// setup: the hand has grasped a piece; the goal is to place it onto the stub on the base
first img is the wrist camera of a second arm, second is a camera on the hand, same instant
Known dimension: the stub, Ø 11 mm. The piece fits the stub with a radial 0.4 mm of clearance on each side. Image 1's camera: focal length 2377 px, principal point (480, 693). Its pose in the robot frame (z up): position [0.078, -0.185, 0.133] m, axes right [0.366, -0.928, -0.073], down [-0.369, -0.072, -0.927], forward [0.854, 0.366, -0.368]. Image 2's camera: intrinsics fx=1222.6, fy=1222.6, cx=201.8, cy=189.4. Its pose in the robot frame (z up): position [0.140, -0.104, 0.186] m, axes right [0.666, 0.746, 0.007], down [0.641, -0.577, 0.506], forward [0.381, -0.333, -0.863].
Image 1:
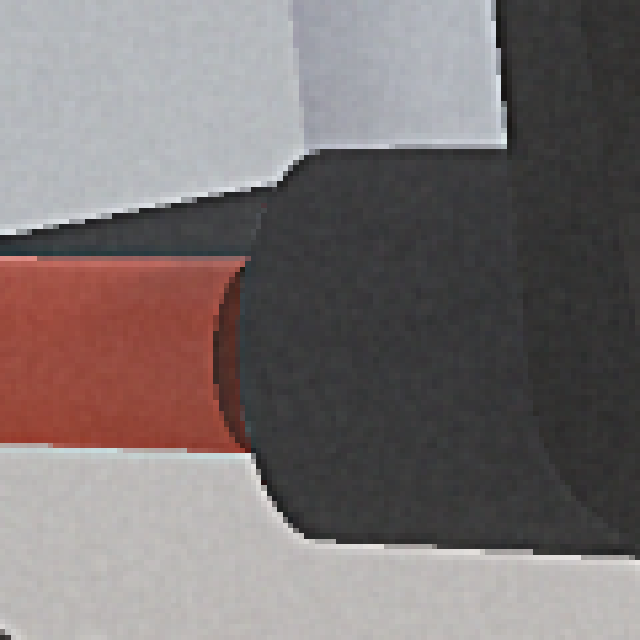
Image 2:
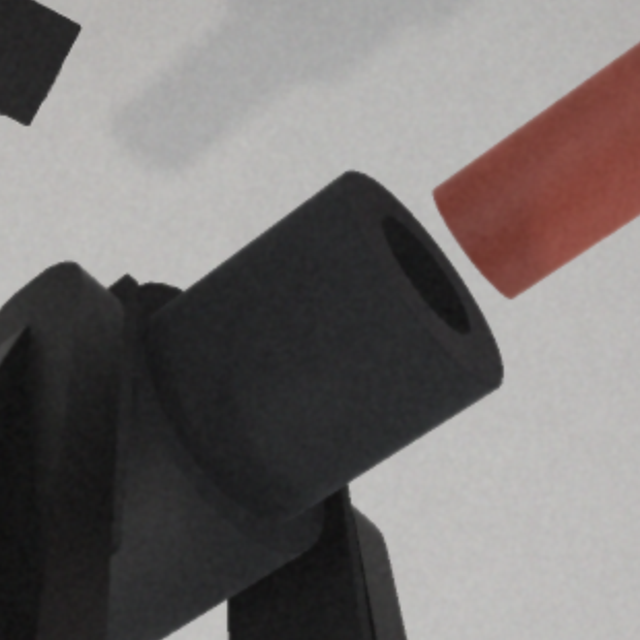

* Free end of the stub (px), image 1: (259, 357)
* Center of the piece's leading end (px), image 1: (325, 347)
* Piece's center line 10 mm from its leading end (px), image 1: (493, 351)
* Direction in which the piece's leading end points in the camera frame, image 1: [-0.93, -0.07, 0.37]
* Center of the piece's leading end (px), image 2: (426, 274)
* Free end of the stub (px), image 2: (473, 242)
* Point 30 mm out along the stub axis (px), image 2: (200, 430)
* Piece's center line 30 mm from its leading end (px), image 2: (158, 458)
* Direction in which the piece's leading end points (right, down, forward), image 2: [0.75, -0.58, -0.33]
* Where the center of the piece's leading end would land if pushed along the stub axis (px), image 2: (471, 243)
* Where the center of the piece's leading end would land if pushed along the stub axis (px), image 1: (252, 346)
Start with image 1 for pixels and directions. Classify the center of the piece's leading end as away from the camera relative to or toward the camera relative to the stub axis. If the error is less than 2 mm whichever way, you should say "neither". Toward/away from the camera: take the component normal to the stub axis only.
neither
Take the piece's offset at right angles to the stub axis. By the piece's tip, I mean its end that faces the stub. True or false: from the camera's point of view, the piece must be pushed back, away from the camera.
True
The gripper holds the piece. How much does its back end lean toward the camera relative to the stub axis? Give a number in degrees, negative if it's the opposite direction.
0
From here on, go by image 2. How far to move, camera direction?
1.0 mm away from the camera.
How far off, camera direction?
1.0 mm too close to the camera.
